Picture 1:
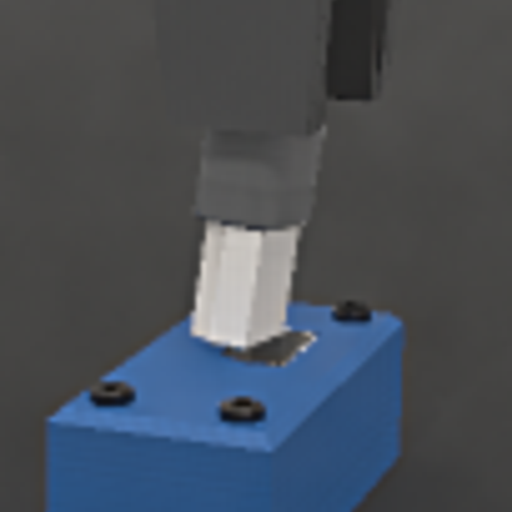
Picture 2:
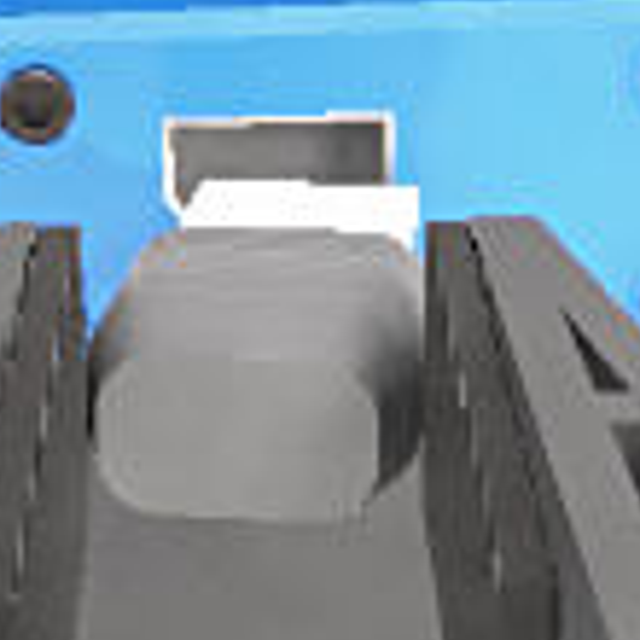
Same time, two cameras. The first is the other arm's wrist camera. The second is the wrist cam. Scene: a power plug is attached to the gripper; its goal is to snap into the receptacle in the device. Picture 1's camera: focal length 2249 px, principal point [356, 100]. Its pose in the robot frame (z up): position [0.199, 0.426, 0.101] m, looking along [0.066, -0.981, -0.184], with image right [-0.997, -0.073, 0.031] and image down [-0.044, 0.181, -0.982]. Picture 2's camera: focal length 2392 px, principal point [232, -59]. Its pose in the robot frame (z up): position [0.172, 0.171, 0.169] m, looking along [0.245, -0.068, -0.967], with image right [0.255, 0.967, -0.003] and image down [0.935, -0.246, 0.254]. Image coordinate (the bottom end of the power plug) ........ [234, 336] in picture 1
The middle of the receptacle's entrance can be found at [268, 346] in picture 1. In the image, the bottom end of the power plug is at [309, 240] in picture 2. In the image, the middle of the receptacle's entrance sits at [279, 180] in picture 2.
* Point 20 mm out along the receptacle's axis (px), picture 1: [272, 188]
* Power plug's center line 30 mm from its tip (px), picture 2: [248, 404]
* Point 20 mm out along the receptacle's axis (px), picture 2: [284, 301]
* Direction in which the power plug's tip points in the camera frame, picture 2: [0.14, -0.17, 0.97]
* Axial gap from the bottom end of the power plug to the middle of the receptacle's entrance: 1.4 mm
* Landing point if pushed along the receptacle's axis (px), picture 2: [308, 233]
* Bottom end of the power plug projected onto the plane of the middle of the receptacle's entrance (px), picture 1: [234, 346]
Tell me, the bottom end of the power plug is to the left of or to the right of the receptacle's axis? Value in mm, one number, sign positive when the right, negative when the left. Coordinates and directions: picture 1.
-4.2
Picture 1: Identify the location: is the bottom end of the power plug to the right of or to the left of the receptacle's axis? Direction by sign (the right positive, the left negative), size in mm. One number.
-4.2
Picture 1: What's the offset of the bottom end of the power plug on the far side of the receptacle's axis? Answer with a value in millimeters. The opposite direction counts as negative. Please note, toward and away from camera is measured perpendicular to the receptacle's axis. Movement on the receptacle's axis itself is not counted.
-0.5
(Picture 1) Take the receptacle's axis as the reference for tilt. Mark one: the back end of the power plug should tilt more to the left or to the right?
left
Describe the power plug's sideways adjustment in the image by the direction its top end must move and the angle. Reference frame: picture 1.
Left, 7.2°
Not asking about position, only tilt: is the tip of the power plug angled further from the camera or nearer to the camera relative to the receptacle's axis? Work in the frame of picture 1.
Nearer
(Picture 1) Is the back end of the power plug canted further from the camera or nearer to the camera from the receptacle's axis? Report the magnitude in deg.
Further, 5.7°
